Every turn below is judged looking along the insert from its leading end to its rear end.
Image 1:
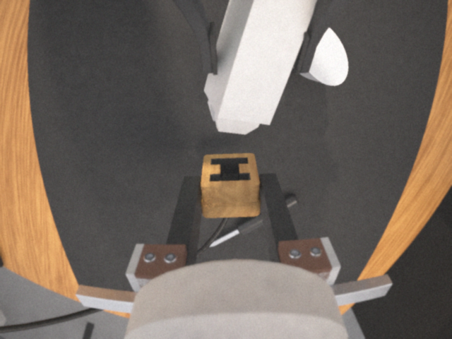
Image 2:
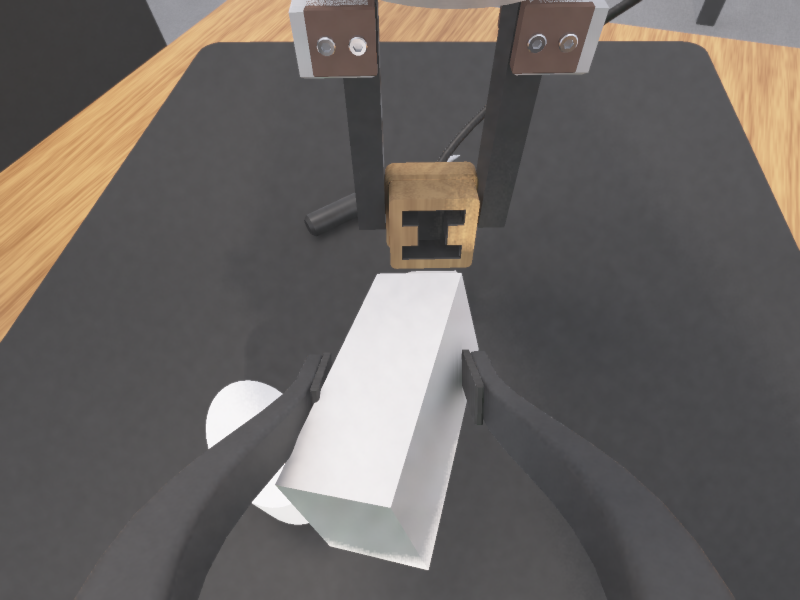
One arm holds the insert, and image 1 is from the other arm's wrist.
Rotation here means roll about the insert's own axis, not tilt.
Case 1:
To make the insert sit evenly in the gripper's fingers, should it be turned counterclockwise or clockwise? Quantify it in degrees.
counterclockwise, 15 degrees

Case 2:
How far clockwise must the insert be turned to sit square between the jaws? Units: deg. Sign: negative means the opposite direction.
-15
